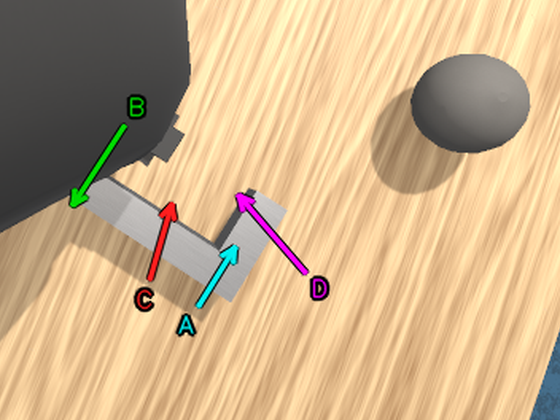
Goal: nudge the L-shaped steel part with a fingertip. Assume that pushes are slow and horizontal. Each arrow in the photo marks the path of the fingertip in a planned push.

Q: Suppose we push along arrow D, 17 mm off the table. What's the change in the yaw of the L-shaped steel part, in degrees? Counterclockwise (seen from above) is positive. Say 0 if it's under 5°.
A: 20
